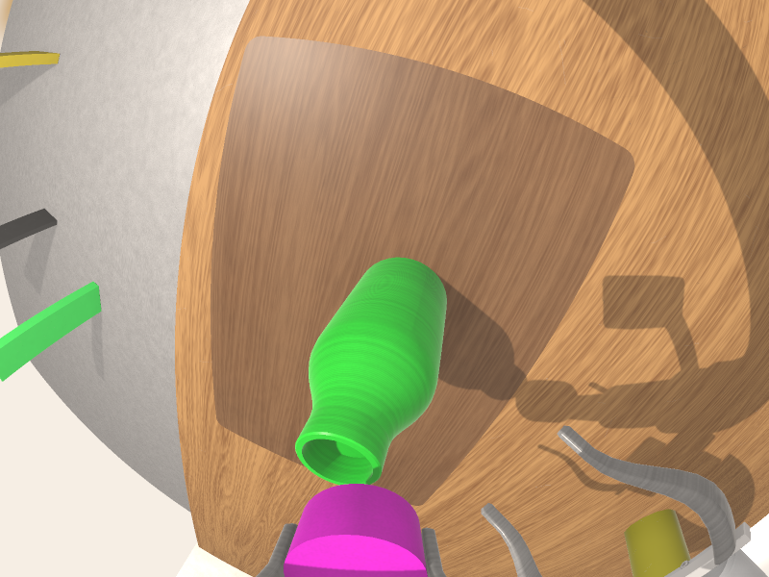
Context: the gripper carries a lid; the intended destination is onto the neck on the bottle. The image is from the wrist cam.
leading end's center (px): (360, 528)
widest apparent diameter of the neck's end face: 88 px
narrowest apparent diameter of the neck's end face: 44 px
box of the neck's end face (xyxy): [296, 434, 379, 487]
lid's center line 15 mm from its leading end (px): (356, 563)
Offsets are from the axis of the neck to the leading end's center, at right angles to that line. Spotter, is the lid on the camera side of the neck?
No
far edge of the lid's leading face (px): (347, 564)
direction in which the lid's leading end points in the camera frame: [0.00, 0.00, 1.00]
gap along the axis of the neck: 19.2 mm
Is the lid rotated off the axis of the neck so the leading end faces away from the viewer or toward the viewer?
away
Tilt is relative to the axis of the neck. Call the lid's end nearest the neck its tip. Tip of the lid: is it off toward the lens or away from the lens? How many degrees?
Away from the lens, 26.9°
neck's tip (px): (336, 463)
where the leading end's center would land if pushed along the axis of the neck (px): (375, 478)
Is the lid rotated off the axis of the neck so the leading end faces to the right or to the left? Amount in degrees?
left, 5.3°
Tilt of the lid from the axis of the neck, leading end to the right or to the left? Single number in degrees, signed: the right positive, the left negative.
-5.3
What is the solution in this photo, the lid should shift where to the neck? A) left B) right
A
